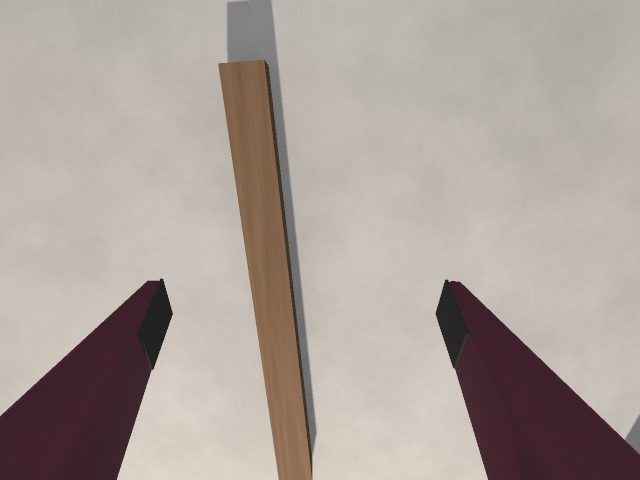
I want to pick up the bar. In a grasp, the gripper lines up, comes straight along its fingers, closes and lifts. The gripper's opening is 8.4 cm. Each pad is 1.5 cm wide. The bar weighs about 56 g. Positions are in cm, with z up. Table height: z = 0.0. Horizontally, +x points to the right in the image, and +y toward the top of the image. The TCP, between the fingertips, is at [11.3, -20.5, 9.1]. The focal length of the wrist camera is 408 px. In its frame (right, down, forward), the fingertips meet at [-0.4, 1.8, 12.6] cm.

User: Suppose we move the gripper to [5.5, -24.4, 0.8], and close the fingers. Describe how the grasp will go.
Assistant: A finger hits the bar on the way in.
